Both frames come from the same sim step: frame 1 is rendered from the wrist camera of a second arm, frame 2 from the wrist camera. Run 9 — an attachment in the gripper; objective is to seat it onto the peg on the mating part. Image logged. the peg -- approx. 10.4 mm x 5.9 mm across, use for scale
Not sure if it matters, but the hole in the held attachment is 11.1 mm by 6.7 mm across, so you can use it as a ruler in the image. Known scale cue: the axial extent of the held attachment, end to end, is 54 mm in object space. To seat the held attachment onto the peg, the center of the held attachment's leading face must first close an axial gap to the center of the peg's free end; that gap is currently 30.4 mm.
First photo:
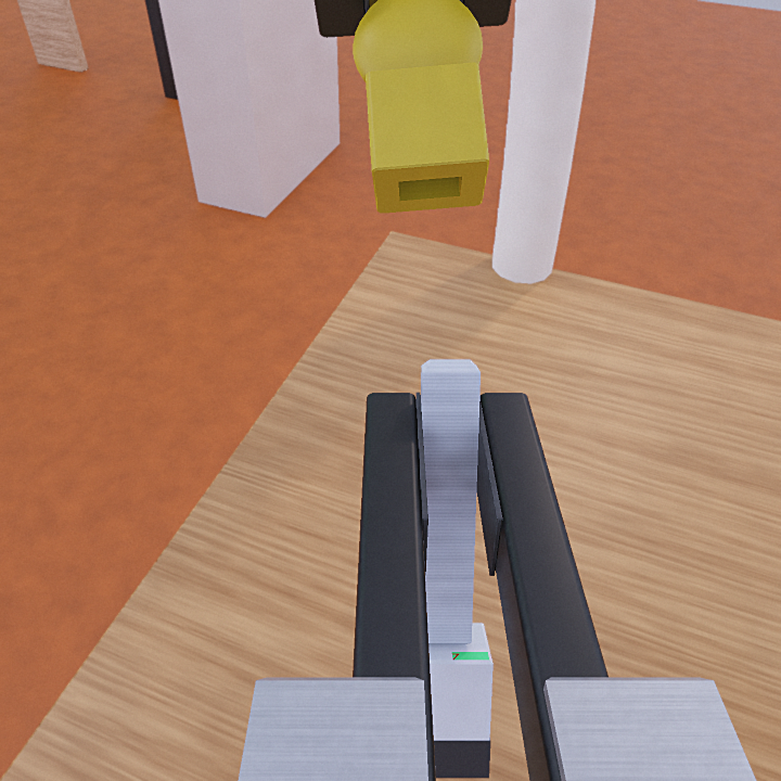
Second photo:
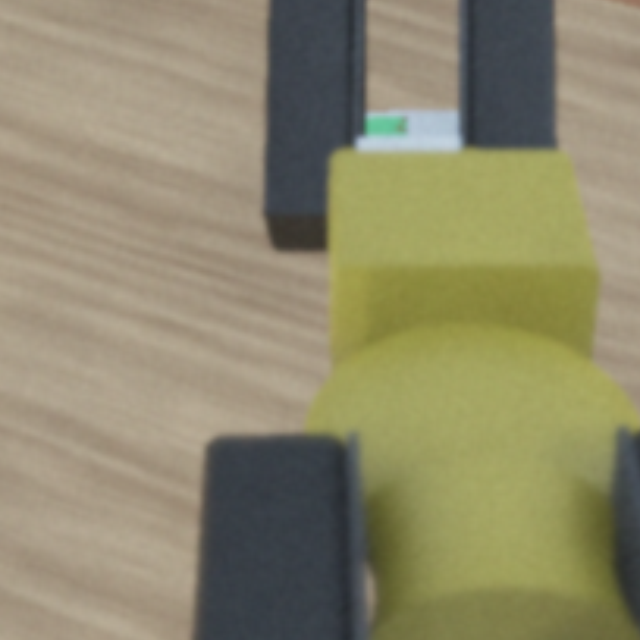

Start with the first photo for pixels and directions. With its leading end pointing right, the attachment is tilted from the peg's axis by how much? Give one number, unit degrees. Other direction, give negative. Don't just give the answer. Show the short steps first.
Leading end at (430, 189)
30 mm back along its center line: (417, 46)
If it were straight, that would be at (432, 3)
The difference has a component of 16.6 px left
At about 5.59 px/mm, that's 16.6 / 5.59 = 3.0 mm
Its rear end leans asin(3.0 / 30) = 6° that way, so its leading end points right
=> 6
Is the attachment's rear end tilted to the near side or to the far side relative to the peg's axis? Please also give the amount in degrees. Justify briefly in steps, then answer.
If it were straight, the attachment would be seen about 93° from end-on
It's seen about 120° from end-on
Its rear end leans 120 - 93 = 27° to the far side, so its leading end points to the near side
=> Far side, 27°
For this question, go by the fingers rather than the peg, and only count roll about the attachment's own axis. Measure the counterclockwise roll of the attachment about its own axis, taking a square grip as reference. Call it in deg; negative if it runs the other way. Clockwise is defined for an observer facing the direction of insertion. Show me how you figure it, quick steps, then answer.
Across its leading end, its midline runs from (374, 193) to (485, 184)
Square in the fingers, that would run from (374, 192) to (485, 185)
So it's rolled about 2° clockwise
=> -2
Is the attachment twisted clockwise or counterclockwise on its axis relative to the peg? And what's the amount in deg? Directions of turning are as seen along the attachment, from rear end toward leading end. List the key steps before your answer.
Across its leading end, its midline runs from (374, 193) to (485, 184)
Matched to the peg, that would run from (374, 192) to (485, 185)
So it's rolled about 2° clockwise
=> Clockwise, 2°
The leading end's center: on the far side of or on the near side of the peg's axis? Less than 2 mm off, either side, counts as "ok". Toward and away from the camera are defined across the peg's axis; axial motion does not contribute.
Far side
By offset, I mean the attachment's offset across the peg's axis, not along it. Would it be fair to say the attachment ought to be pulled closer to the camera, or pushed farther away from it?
pulled
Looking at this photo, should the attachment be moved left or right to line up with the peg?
It should be moved right.
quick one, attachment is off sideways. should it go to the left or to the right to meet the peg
to the right
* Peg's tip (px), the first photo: (450, 361)
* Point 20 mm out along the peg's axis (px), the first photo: (452, 249)
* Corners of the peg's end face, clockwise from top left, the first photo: (429, 359), (469, 359), (471, 362), (430, 362)
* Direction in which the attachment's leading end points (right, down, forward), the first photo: [0.07, 0.97, -0.23]
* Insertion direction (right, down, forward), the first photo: [0.00, 0.97, 0.24]
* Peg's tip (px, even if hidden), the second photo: (408, 166)
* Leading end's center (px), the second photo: (446, 229)
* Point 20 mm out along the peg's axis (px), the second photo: (403, 168)
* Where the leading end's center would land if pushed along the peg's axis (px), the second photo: (446, 218)
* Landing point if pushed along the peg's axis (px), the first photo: (427, 355)
